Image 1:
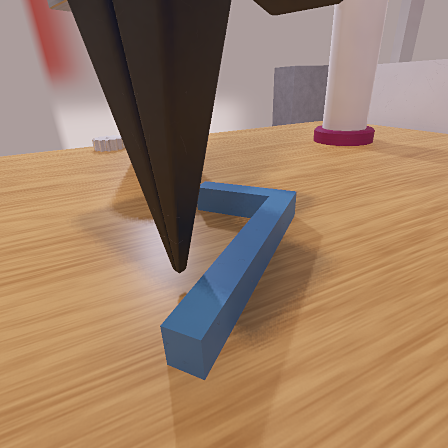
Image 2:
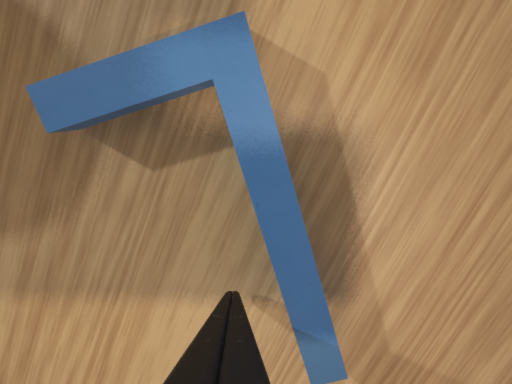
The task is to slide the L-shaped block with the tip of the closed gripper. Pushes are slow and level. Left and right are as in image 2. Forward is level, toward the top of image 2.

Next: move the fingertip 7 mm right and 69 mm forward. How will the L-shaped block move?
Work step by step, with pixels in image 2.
The push goes from (232, 294) to (247, 131).
In image 2, it goes mostly up.
The center of mass is at (241, 184).
The push's line passes through the center of mass.
Pushing up, through the center of mass, slides it with almost no turn.
Answer: It slides along with almost no turn.
